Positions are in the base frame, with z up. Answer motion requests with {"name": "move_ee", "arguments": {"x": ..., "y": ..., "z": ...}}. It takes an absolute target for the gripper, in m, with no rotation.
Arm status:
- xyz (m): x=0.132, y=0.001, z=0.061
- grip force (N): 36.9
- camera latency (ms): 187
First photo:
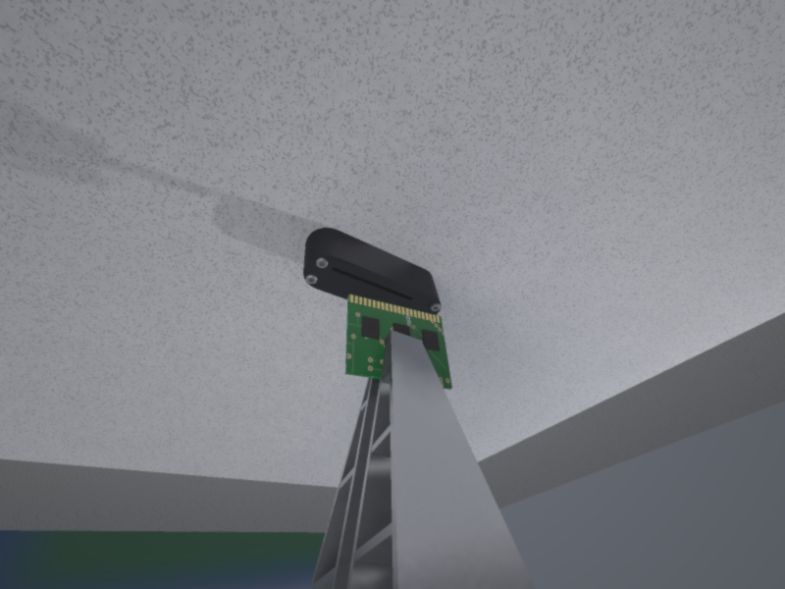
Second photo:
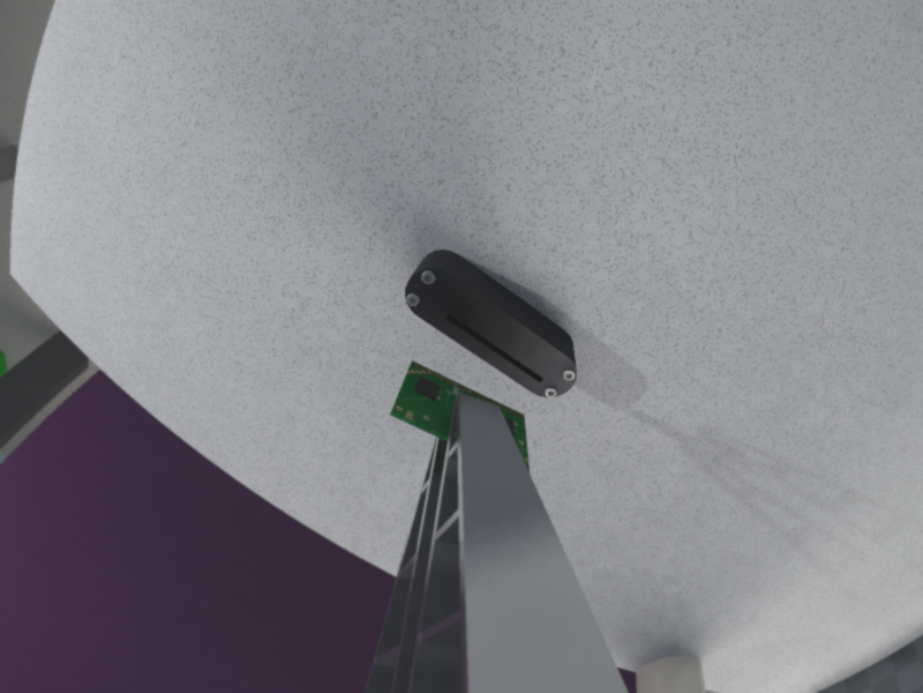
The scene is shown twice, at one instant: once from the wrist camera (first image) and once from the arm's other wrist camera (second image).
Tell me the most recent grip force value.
36.9 N

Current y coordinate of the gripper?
0.001
